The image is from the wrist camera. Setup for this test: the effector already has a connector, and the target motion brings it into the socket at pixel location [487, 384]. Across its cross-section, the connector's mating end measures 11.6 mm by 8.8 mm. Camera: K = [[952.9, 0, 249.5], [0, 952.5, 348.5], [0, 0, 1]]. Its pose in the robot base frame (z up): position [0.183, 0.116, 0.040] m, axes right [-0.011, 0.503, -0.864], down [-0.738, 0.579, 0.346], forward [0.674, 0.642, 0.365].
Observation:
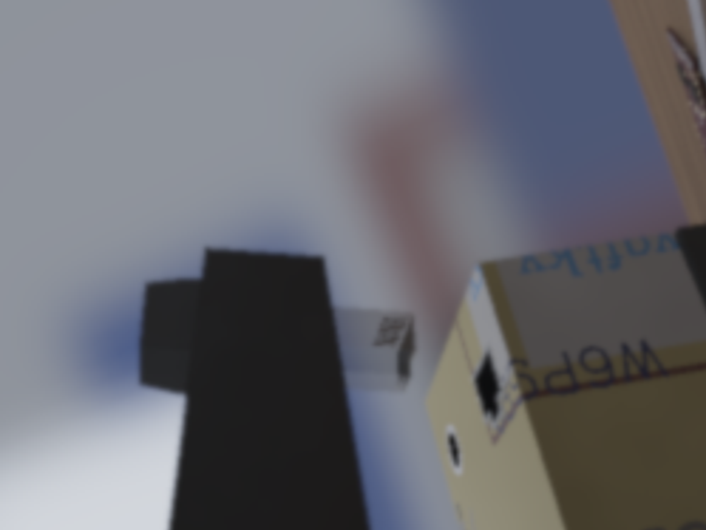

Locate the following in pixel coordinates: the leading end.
x=405, y=352

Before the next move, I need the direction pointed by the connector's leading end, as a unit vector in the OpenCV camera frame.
[1.00, 0.07, 0.07]

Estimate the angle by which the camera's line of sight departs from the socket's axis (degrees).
73.1 degrees

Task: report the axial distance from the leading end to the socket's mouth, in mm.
15.9 mm

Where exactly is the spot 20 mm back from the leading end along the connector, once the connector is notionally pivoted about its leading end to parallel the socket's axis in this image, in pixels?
x=272, y=373

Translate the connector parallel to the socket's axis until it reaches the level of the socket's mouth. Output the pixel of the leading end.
x=509, y=335

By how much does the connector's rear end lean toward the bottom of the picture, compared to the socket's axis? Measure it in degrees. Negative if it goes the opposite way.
-12.7

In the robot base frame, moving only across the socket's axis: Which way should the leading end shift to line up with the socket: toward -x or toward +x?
+x

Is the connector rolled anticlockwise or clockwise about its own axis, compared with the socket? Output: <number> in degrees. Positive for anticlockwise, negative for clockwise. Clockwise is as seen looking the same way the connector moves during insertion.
5.0

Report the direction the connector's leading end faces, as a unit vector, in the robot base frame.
[-0.01, 0.58, -0.81]

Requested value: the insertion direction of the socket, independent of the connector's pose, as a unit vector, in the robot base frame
[0.15, 0.44, -0.88]

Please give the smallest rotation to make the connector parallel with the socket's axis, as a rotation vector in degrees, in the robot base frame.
[-9, -8, -5]

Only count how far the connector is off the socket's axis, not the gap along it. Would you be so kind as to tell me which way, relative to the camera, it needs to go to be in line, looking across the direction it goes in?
Away from the camera

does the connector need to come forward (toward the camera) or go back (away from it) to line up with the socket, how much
back, 15.3 mm

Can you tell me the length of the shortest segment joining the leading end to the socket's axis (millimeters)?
16.8 mm
